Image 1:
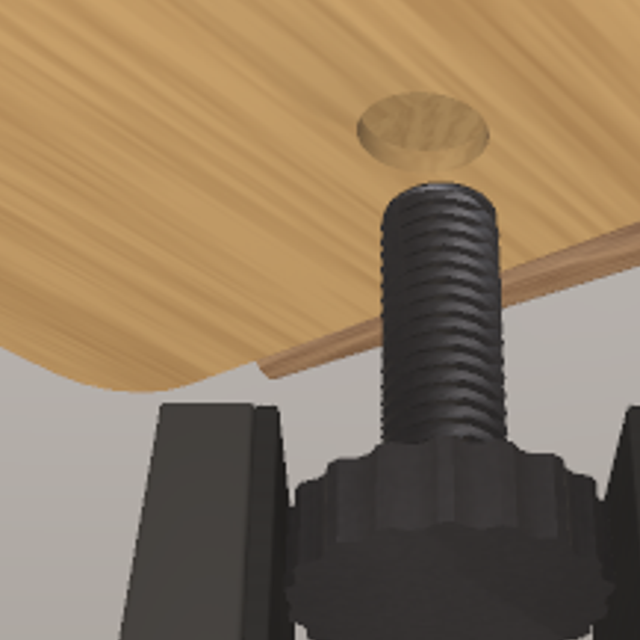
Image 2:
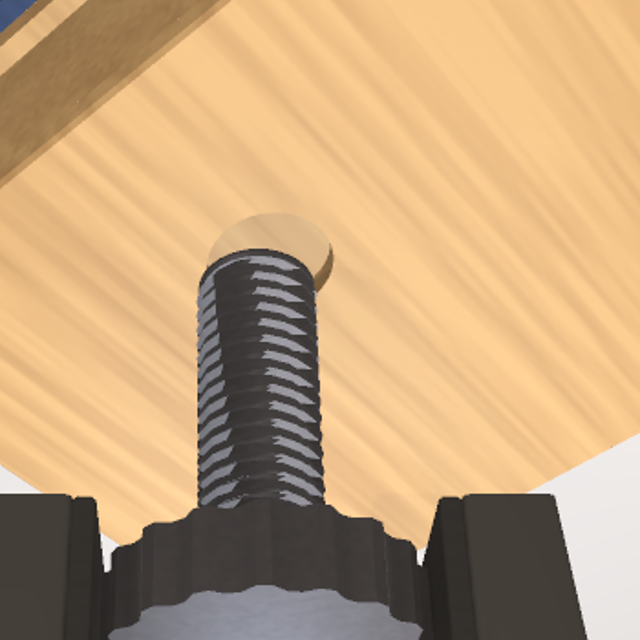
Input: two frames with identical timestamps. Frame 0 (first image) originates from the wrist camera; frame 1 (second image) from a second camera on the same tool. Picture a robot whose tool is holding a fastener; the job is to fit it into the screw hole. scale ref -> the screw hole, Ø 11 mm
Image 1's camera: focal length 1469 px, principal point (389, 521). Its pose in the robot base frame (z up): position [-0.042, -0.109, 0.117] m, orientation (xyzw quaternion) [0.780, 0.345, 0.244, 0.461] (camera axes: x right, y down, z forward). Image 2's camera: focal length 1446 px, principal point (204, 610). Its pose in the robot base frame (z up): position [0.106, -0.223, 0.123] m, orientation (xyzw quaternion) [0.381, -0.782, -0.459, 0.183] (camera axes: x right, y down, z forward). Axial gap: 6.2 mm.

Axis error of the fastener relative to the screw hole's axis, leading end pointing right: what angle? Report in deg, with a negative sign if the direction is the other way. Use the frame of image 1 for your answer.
-3.4
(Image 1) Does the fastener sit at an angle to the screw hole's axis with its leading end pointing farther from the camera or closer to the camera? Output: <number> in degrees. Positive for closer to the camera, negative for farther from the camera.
-7.9
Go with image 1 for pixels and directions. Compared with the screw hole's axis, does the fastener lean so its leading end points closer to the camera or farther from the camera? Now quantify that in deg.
farther, 7.9°
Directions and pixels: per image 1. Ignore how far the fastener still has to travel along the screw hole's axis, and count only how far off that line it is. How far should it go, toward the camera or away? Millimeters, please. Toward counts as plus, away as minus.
+2.9 mm
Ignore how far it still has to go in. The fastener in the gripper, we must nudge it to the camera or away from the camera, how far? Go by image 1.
To the camera, 2.9 mm.
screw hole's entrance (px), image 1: (422, 134)
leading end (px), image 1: (439, 219)
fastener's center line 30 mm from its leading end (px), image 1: (446, 536)
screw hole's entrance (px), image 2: (270, 264)
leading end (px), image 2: (256, 286)
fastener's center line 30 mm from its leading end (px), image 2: (263, 602)
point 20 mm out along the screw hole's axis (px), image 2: (292, 431)
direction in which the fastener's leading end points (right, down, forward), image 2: [0.00, -0.87, 0.49]
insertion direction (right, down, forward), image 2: [-0.06, -0.80, 0.60]
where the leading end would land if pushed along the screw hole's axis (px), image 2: (250, 238)
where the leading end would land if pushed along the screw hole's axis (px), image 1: (443, 156)
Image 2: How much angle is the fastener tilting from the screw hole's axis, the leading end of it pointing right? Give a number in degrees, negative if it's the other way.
4.5
